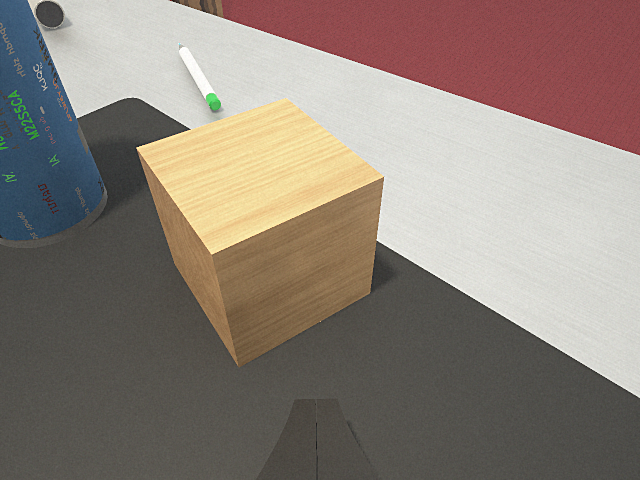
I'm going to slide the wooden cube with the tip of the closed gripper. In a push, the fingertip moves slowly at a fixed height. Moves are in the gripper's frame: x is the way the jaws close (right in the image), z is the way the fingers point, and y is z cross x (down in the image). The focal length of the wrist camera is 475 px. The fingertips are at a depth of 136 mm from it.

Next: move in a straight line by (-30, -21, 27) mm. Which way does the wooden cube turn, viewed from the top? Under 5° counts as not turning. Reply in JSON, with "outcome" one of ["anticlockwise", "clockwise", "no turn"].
{"outcome": "clockwise"}
